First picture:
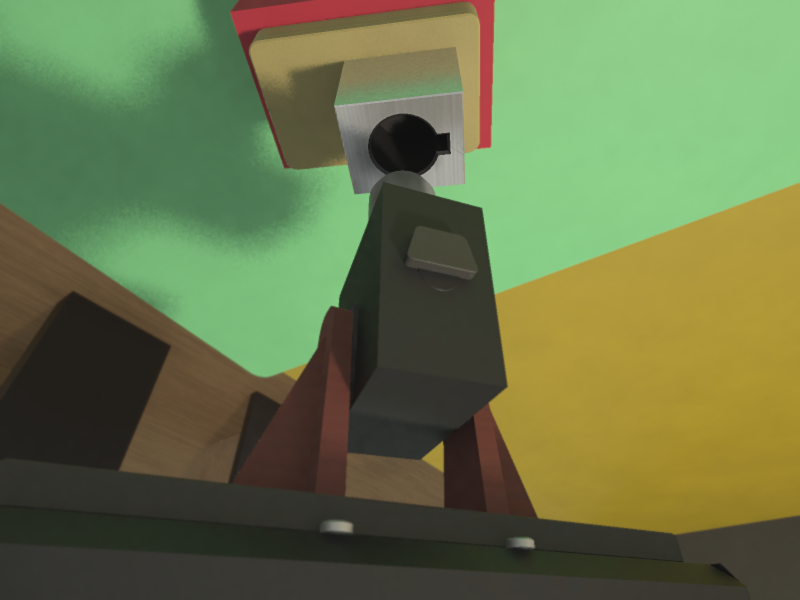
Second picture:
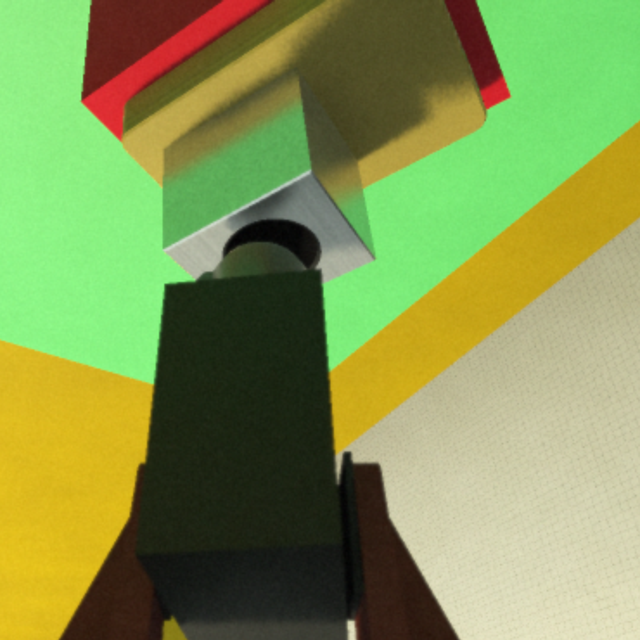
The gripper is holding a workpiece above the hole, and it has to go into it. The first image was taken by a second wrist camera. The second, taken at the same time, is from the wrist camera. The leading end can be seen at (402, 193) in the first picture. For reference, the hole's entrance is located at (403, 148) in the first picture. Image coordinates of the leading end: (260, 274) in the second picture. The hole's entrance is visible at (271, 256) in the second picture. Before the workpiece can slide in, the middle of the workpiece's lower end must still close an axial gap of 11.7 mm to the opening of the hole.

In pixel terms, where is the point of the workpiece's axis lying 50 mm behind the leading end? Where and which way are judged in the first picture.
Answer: (402, 337)
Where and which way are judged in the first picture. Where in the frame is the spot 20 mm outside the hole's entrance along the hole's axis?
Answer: (403, 186)
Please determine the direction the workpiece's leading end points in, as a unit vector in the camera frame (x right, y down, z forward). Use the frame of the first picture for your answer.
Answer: [0.00, -0.82, 0.58]
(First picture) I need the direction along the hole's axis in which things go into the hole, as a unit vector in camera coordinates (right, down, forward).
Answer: [0.01, -0.75, 0.67]
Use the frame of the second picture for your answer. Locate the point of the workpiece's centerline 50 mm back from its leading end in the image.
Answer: (260, 491)
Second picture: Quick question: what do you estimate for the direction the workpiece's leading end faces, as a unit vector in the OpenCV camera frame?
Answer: [0.00, -0.82, 0.58]
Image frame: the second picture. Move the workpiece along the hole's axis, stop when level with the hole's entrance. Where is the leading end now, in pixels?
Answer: (257, 232)
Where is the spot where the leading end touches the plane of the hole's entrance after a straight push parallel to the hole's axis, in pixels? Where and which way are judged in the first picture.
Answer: (402, 171)
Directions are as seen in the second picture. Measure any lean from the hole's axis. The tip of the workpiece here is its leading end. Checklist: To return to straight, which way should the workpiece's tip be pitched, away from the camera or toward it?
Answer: The tip should be pitched 6° toward the camera.
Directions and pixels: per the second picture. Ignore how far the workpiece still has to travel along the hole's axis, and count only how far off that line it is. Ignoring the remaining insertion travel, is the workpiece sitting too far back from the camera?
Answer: No.
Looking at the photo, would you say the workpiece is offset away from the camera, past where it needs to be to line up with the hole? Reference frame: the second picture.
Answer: No
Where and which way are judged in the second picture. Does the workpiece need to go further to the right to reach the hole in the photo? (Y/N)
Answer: Y
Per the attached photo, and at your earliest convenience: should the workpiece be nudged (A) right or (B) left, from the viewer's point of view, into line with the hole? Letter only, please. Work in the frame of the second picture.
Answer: A
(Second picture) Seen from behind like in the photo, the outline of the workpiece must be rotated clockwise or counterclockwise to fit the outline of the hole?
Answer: counterclockwise
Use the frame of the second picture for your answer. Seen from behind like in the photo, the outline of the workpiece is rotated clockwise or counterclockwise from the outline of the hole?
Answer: clockwise
